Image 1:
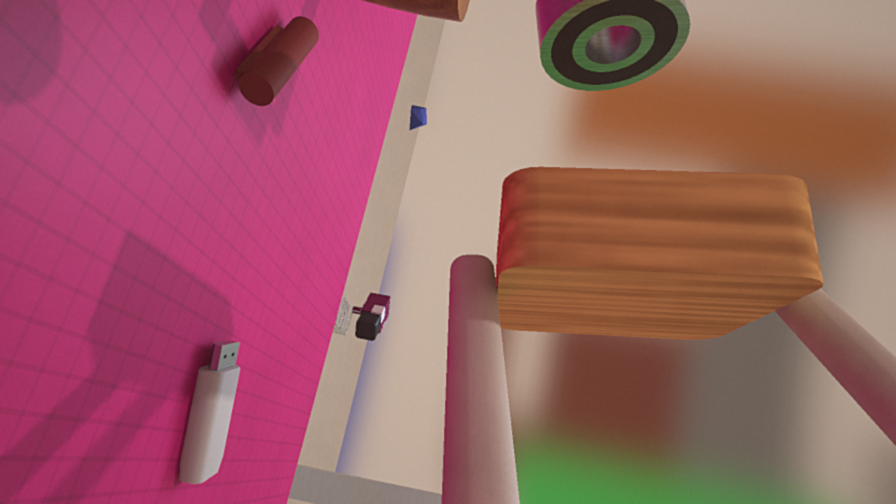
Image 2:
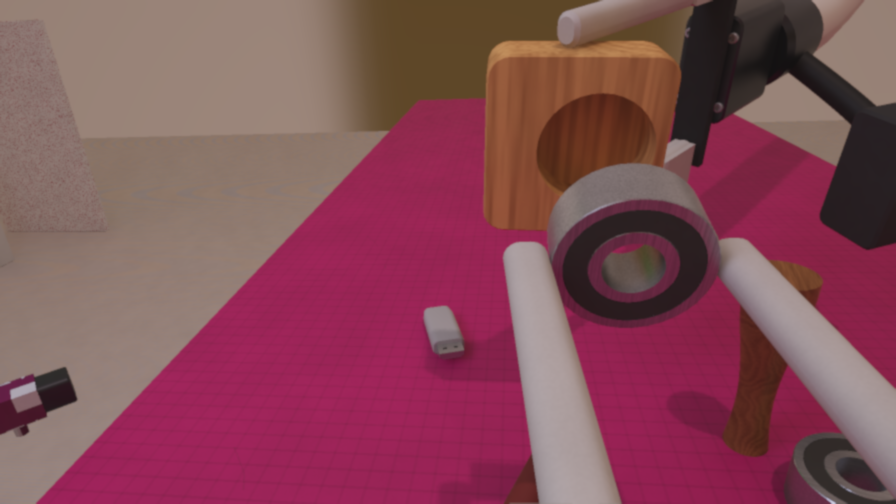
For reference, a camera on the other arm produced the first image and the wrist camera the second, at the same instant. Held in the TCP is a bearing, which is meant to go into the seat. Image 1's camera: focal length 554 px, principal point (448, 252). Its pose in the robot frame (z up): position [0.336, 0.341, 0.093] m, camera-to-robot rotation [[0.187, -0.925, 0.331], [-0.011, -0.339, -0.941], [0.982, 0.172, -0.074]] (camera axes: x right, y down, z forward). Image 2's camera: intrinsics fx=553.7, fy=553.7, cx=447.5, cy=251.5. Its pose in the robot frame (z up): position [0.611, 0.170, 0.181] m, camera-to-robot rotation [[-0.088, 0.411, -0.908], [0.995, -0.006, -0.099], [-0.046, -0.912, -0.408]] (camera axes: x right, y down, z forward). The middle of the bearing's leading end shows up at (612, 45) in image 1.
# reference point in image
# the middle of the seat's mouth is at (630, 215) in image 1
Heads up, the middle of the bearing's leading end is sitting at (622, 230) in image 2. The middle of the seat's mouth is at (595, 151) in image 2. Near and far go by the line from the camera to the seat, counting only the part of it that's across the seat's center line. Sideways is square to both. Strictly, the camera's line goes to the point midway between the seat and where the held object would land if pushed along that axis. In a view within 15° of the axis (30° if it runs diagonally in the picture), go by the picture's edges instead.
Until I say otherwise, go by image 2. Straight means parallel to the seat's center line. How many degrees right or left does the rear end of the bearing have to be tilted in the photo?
3° right.
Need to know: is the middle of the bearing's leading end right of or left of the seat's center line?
left
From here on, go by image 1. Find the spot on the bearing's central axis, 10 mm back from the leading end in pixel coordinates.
(608, 19)
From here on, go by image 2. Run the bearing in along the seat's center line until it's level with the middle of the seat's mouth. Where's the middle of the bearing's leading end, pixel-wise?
(595, 158)
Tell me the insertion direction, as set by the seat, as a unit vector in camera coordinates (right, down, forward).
[0.08, -0.52, 0.85]
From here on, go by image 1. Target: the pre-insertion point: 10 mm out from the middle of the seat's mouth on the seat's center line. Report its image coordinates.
(628, 181)
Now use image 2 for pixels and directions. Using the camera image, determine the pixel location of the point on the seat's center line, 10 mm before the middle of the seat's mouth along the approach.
(599, 162)
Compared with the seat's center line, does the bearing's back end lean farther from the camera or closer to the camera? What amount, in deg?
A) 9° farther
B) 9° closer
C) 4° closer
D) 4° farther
D
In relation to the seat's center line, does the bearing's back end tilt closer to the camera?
no
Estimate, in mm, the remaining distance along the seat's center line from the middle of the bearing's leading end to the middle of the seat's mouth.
56 mm
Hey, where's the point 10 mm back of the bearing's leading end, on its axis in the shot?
(628, 250)
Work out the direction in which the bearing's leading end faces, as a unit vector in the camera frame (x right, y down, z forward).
[0.10, -0.59, 0.80]
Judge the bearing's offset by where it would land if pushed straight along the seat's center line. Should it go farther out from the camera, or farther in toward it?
Farther in toward the camera, 2 mm.
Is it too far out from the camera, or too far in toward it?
Too far out from the camera, 2 mm.
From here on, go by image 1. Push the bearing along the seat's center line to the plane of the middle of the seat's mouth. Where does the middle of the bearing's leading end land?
(620, 214)
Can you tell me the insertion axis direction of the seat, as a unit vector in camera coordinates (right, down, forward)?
[-0.07, 0.94, -0.34]
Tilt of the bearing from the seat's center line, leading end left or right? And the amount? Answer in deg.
5° right
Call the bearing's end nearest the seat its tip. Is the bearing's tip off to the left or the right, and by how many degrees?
The right, 5°
